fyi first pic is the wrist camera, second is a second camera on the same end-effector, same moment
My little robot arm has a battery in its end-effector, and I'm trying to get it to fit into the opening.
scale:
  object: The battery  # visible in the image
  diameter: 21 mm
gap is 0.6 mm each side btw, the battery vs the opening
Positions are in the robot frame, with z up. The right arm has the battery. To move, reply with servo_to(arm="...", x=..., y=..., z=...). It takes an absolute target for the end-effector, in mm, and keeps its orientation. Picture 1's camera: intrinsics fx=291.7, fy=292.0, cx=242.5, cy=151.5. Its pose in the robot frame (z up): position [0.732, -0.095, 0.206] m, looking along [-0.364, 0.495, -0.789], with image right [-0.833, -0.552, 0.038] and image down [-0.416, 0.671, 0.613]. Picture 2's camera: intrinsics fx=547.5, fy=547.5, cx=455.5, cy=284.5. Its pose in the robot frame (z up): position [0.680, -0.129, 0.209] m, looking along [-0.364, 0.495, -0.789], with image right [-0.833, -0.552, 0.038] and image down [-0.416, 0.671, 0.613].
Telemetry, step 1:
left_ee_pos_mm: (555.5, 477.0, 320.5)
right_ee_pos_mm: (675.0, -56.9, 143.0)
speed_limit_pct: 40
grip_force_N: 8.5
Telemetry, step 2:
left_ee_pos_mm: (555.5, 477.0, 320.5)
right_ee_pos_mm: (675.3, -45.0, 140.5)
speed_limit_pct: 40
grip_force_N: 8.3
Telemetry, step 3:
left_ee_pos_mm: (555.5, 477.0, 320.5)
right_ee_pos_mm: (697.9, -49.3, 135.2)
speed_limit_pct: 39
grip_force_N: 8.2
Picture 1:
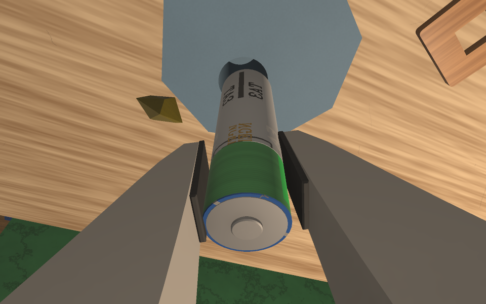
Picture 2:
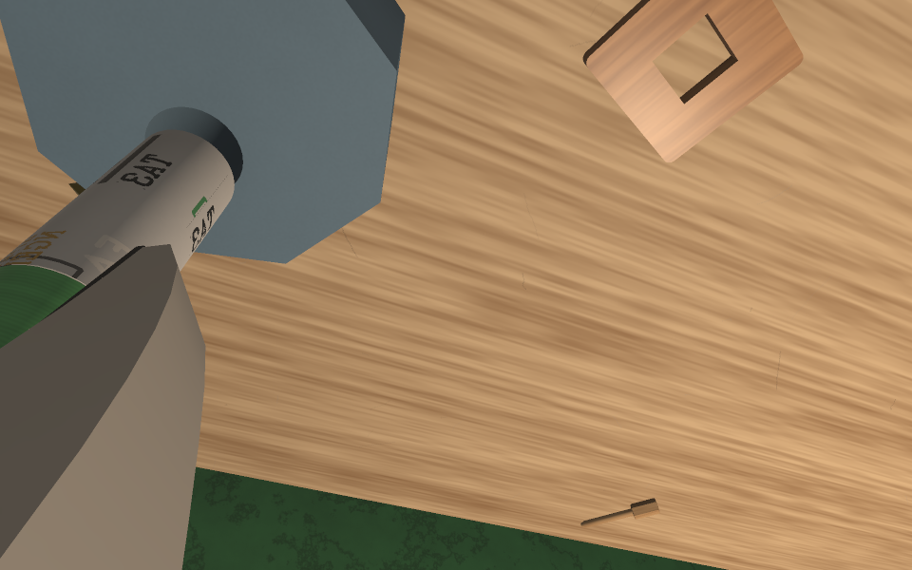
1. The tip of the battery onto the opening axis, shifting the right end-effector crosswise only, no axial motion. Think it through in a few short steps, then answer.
Now at (697.9, -49.3, 135.2)
Move by (1.5, -0.1, 0.0)
x: 697.9 + 1.5 = 699.4
y: -49.3 - 0.1 = -49.4
z: 135.2 + 0.0 = 135.2
Answer: servo_to(arm="right", x=699.4, y=-49.4, z=135.2)
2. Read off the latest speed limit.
39%
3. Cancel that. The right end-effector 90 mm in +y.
servo_to(arm="right", x=697.9, y=40.7, z=135.2)
